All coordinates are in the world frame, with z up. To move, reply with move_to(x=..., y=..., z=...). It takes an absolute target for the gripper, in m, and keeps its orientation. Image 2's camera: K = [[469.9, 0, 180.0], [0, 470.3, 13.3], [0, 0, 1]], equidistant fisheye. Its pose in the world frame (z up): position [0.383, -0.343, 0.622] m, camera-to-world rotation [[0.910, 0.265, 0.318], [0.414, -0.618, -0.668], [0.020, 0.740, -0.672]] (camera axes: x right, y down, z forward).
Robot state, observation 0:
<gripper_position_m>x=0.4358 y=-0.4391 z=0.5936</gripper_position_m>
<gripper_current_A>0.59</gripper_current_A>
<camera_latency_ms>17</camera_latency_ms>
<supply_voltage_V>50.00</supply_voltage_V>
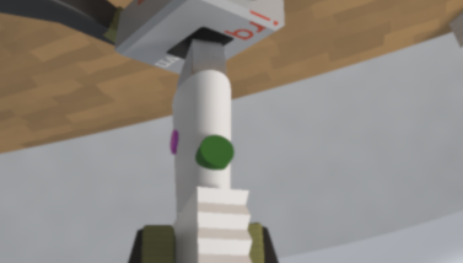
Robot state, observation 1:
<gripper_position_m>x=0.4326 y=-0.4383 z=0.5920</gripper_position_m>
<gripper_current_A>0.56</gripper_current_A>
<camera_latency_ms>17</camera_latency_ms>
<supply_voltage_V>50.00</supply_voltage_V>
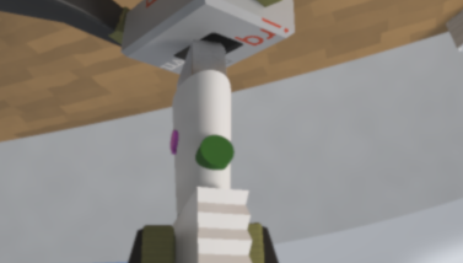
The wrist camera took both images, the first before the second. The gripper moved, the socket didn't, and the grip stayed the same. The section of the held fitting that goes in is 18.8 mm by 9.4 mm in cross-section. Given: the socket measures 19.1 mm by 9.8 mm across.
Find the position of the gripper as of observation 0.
x=0.4358 y=-0.4391 z=0.5936
